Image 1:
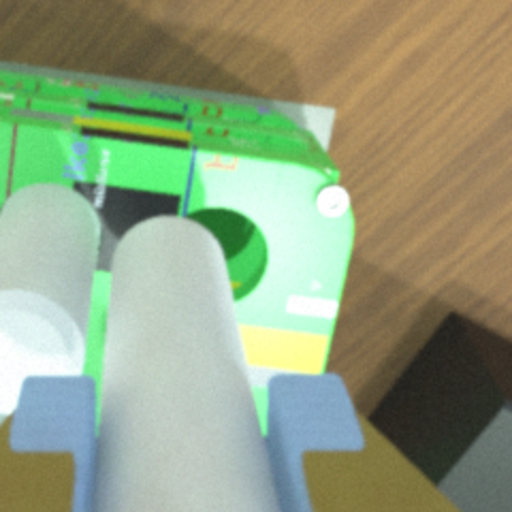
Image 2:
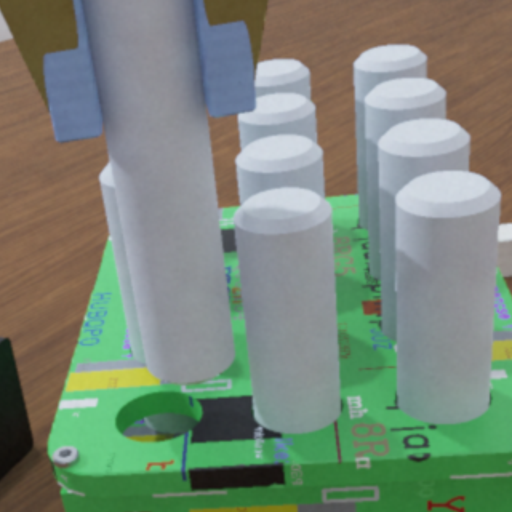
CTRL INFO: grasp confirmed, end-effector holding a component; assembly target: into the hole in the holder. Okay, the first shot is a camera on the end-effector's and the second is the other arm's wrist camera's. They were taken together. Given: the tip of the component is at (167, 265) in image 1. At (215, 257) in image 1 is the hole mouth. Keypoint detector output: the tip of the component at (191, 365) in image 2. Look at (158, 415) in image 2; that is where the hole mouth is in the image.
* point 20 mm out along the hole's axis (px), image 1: (223, 304)
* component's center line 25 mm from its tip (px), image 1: (172, 332)
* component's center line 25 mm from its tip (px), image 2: (175, 257)
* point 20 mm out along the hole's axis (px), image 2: (144, 338)
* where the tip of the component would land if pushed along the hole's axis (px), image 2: (199, 421)
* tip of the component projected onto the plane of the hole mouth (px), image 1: (166, 234)
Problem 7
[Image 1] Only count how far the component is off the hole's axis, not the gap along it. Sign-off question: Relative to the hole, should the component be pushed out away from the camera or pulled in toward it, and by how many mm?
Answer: Out away from the camera, 5.5 mm
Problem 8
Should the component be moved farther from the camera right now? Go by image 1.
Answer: Yes
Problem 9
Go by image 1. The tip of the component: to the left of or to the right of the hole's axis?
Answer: left
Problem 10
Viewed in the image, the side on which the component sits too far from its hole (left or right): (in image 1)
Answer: Left
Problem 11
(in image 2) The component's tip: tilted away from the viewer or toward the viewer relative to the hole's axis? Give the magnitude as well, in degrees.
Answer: 1 degree away
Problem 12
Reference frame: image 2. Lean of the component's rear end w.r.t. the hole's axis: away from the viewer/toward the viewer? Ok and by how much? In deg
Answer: 1 degree toward
